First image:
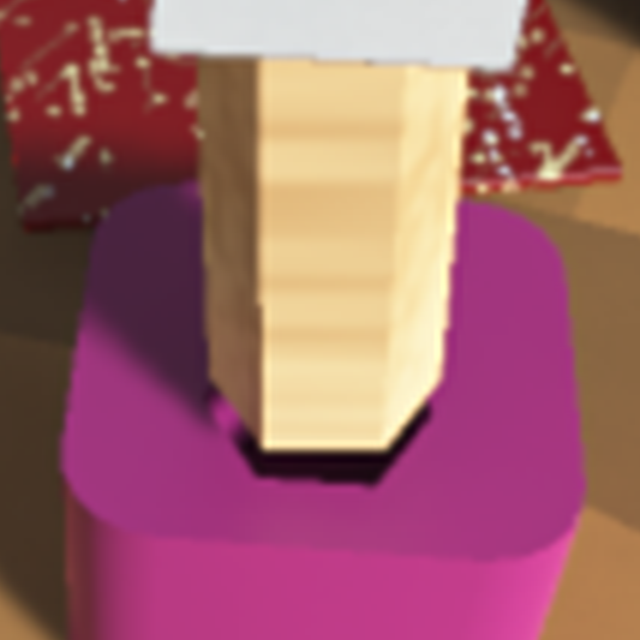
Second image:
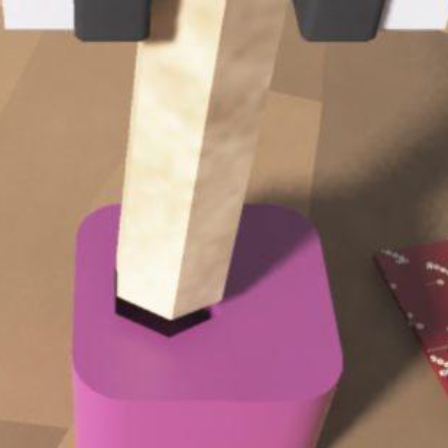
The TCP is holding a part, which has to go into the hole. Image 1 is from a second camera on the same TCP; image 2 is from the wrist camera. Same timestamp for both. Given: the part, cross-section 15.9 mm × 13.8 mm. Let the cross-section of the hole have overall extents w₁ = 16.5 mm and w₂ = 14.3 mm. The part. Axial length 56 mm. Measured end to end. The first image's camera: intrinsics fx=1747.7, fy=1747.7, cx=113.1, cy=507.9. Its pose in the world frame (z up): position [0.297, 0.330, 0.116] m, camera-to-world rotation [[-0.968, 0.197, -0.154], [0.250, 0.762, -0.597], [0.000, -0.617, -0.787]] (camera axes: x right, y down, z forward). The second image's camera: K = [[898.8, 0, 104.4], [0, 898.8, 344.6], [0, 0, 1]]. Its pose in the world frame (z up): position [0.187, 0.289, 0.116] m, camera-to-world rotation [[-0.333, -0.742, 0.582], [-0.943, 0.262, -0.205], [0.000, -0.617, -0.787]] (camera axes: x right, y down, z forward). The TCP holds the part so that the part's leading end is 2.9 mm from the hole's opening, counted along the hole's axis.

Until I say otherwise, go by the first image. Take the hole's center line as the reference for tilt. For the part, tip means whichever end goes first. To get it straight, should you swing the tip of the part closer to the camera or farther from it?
farther
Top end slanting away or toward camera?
away
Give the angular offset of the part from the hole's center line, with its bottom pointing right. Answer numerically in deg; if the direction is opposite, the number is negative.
5
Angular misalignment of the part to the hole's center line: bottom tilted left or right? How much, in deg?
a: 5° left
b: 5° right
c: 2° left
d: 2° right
b
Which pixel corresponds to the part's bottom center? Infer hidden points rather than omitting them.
(323, 376)
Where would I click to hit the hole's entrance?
(318, 404)
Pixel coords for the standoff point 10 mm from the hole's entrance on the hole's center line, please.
(332, 304)
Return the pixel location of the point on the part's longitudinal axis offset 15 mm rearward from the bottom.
(327, 205)
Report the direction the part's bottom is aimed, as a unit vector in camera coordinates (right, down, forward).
[0.07, 0.67, 0.74]
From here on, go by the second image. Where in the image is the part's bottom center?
(168, 277)
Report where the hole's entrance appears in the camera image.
(167, 291)
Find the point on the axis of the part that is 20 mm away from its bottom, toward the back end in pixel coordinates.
(187, 155)
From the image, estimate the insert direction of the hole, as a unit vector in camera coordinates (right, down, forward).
[0.00, 0.62, 0.79]
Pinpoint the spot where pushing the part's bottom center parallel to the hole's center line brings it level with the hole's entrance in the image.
(167, 291)
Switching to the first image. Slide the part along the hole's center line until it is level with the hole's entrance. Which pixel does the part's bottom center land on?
(319, 404)
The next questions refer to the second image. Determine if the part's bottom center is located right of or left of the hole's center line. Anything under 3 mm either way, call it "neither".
neither
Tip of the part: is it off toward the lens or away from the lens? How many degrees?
Toward the lens, 5°
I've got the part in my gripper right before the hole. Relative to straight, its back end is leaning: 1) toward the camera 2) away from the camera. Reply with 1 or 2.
2
